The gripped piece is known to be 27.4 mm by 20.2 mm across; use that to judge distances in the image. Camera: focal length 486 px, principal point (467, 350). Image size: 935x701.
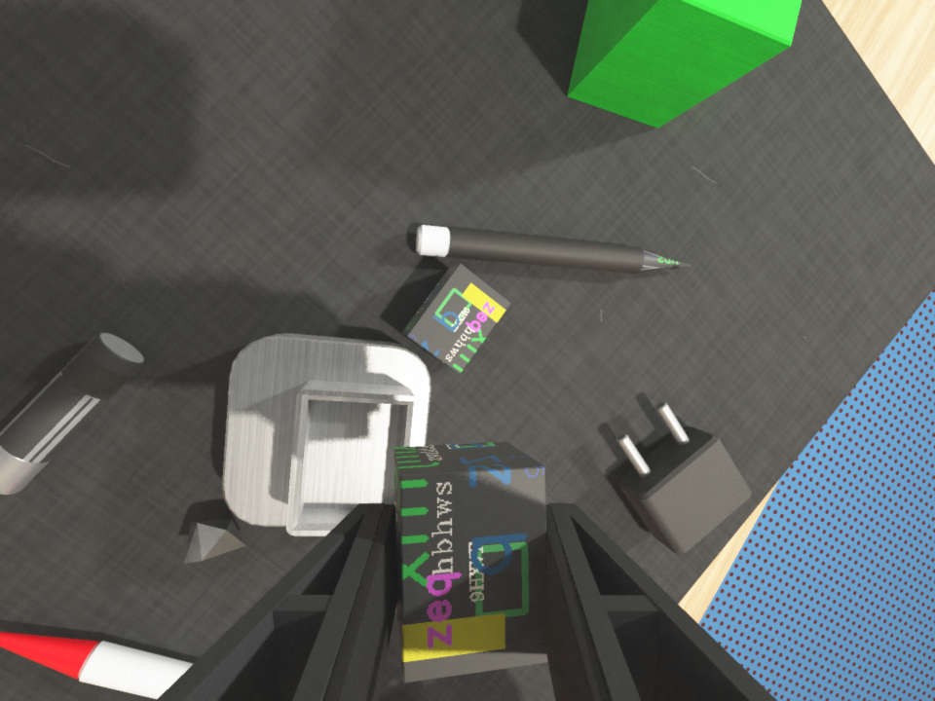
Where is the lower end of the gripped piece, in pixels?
(452, 521)
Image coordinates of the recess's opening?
(353, 465)
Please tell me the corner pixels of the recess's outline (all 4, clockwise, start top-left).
(307, 400), (408, 406), (397, 526), (297, 525)
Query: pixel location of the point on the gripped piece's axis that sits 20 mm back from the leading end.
(475, 569)
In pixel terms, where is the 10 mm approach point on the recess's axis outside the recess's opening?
(353, 477)
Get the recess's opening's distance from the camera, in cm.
13.6 cm
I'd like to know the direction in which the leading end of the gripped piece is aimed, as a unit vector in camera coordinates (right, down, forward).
[-0.19, 0.01, 0.98]
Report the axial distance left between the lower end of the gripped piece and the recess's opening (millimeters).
47.4 mm
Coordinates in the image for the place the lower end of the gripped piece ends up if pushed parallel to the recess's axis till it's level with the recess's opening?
(421, 447)
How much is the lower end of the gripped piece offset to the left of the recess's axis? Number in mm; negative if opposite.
-18.4
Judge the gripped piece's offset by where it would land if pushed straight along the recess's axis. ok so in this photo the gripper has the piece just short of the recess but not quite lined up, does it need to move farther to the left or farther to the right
farther to the left
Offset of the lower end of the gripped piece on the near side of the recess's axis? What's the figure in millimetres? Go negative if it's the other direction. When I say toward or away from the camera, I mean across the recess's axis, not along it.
0.9
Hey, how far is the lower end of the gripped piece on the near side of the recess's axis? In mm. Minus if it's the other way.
0.9
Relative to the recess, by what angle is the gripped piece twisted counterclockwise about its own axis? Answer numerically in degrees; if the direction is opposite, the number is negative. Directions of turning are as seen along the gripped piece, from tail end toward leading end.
6
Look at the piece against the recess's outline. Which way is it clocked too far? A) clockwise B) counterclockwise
B
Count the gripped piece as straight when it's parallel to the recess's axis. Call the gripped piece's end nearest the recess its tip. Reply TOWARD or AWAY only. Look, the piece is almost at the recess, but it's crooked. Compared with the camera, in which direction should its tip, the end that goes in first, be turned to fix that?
TOWARD
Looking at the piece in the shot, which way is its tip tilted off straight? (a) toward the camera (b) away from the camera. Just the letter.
b
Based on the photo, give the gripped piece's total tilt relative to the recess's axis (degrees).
5°
